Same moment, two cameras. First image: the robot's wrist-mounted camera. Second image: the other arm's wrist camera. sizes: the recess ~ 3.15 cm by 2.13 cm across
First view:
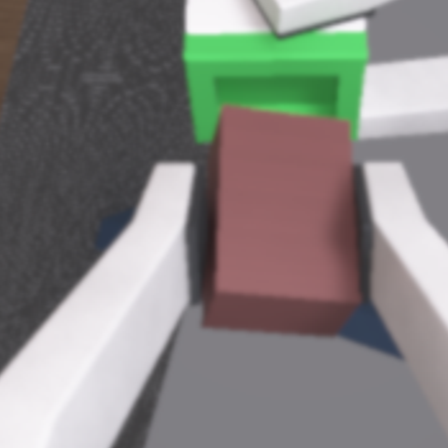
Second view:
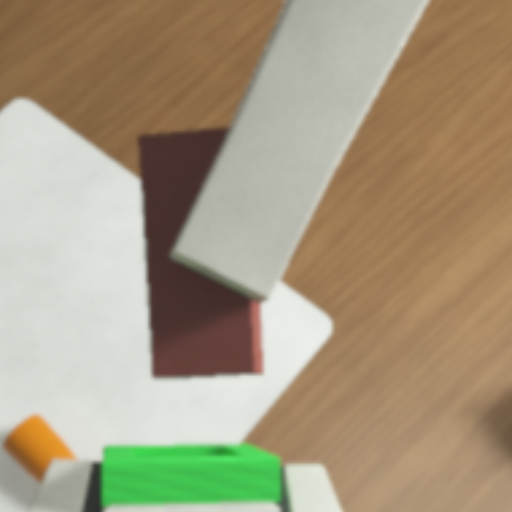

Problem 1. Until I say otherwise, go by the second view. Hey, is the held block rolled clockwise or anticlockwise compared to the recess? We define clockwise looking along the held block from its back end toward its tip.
Clockwise
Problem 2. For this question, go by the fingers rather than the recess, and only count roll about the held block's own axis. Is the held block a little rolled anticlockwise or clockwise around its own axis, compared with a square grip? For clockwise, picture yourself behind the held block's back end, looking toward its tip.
Clockwise
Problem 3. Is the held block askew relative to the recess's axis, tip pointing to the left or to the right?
Right
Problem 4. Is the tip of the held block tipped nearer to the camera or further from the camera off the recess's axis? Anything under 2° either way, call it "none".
none
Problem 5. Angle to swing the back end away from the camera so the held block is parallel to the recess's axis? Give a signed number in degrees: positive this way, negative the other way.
0
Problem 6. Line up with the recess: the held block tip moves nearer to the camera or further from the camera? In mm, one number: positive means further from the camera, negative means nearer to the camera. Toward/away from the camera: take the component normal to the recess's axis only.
-1
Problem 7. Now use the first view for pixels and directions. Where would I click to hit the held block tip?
(277,136)
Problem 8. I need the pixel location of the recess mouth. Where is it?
(276,102)
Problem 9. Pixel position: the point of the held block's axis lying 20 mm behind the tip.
(278,206)
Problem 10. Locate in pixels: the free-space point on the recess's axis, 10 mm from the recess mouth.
(277,133)
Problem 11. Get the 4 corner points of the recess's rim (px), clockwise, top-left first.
(213,76), (339,74), (335,126), (218,128)
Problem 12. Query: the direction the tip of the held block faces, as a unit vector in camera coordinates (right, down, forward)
[-0.02, -0.86, 0.51]
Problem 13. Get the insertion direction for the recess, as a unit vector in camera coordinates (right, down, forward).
[-0.03, -0.84, 0.55]
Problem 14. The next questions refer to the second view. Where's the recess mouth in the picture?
(182,450)
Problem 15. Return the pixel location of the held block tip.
(211,376)
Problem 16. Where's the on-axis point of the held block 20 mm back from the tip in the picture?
(207,282)
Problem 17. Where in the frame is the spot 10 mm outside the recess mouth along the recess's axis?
(182,404)
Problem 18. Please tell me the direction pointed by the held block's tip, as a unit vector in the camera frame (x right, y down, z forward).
[0.05, 0.99, 0.11]
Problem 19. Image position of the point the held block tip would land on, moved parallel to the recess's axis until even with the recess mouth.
(212,450)
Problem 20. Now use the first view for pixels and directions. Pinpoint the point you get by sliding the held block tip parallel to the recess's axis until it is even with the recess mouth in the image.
(276,86)
